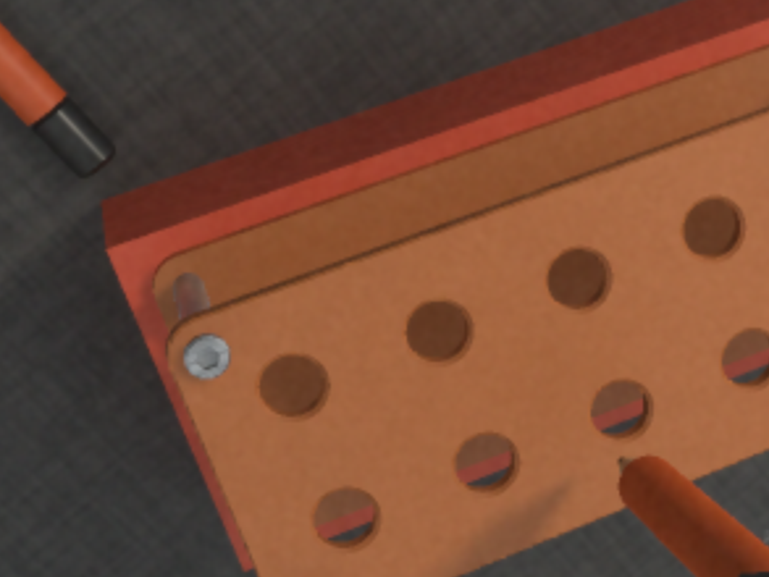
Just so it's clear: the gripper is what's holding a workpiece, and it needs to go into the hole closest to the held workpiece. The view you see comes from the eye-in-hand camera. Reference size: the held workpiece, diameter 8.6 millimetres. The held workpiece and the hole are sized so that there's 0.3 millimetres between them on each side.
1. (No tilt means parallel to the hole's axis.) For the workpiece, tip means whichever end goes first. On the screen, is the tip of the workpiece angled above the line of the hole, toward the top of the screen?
No
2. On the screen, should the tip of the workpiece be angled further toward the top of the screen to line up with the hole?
Yes
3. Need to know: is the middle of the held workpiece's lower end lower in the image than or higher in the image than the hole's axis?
lower
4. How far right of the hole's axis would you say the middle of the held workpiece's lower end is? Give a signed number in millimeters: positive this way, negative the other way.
-2.7
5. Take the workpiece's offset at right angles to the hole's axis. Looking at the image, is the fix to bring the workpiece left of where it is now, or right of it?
The fix is to bring it right.
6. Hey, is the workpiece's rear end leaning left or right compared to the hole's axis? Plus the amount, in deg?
1.8° left
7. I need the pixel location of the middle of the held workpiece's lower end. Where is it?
(620,460)
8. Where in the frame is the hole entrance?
(621,411)
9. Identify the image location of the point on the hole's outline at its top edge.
(620,383)
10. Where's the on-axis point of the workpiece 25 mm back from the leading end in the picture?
(664,500)
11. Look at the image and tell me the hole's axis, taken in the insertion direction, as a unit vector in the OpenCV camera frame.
[-0.34, -0.28, 0.90]
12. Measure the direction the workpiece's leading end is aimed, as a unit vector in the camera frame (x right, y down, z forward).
[-0.31, -0.19, 0.93]
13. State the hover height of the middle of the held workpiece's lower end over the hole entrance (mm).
9.1
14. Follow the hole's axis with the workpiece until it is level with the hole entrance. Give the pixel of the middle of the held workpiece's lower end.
(604,441)
